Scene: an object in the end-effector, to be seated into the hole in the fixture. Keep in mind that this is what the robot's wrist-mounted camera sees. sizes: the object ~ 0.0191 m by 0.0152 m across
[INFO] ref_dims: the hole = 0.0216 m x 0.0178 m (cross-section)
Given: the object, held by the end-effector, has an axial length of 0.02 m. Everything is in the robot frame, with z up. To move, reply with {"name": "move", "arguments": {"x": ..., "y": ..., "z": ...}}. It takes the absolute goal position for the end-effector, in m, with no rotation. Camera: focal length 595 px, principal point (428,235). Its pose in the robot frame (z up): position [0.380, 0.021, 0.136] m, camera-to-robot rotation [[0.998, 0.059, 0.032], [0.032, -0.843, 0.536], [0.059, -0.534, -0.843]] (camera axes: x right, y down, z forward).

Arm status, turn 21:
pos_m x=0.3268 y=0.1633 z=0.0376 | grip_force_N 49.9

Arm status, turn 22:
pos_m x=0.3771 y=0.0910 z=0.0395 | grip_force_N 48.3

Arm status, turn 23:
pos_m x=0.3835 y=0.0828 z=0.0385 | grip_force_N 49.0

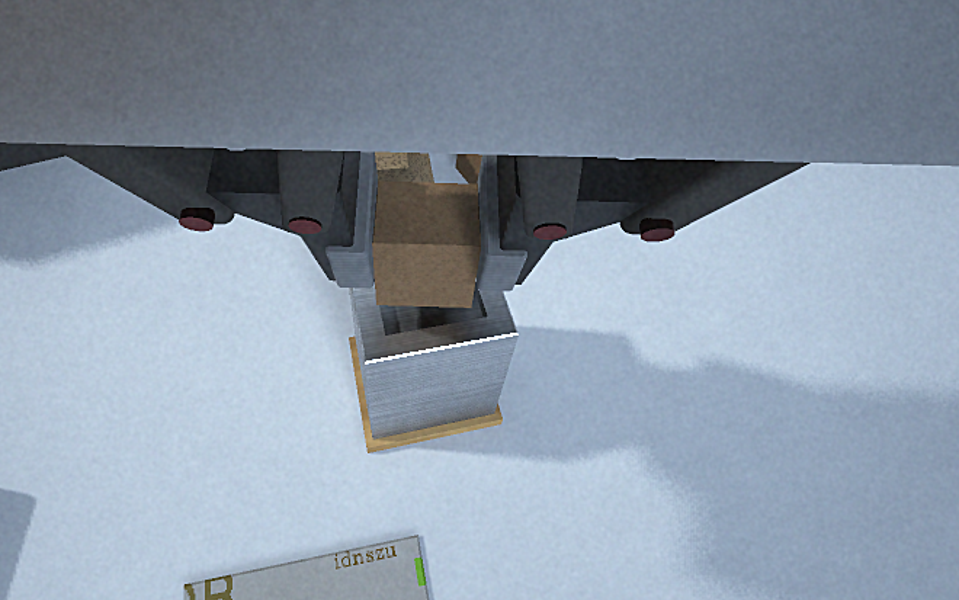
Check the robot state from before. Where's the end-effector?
x=0.3835 y=0.0828 z=0.0385

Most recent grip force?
49.0 N

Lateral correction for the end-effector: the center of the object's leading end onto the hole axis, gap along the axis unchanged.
{"name": "move", "arguments": {"x": 0.3844, "y": 0.0820, "z": 0.0386}}
